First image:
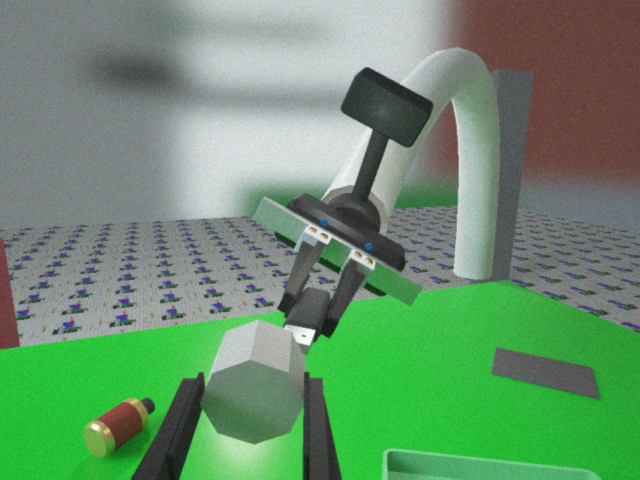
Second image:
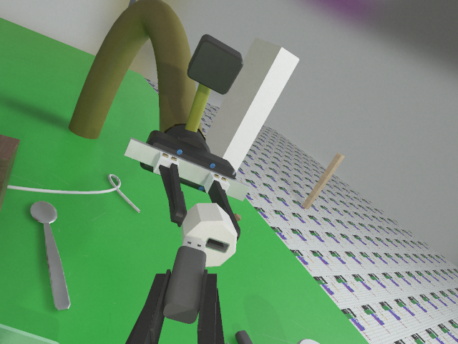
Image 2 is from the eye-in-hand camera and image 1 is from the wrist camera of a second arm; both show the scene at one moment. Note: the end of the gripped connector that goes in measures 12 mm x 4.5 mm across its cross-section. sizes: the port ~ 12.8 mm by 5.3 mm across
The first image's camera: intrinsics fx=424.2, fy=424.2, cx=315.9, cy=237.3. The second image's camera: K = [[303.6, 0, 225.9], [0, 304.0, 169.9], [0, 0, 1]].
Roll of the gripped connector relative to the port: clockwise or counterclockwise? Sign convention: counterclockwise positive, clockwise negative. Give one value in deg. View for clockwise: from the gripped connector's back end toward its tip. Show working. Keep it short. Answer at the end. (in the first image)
Across its tip, its midline runs from (277, 343) to (308, 350)
Matched to the port, that would run from (277, 345) to (309, 348)
So it's rolled about 8° counterclockwise
So: 8
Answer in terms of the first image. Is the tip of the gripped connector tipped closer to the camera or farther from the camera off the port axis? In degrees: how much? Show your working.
Tip at (293, 347)
50 mm back along its center line: (316, 296)
If it were straight, that would be at (296, 287)
The difference has a component of 5.3 px farther from the camera
At about 1.86 px/mm, that's 5.3 / 1.86 = 2.8 mm
Its back end leans asin(2.8 / 50) = 3° that way, so its tip points closer to the camera
So: closer, 3°
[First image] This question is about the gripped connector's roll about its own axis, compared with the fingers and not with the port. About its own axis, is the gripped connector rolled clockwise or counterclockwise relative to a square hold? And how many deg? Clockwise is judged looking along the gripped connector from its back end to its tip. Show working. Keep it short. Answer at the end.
Across its tip, its midline runs from (277, 343) to (308, 350)
Square in the fingers, that would run from (279, 339) to (307, 355)
So it's rolled about 19° clockwise
So: clockwise, 19°
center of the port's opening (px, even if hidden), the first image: (252, 352)
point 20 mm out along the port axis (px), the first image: (258, 323)
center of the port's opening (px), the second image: (217, 245)
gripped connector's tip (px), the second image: (194, 241)
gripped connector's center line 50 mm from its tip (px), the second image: (180, 313)
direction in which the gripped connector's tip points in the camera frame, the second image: [0.00, -0.33, 0.95]
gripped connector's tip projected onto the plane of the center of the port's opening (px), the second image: (193, 238)
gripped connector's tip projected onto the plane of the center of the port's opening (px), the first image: (292, 352)
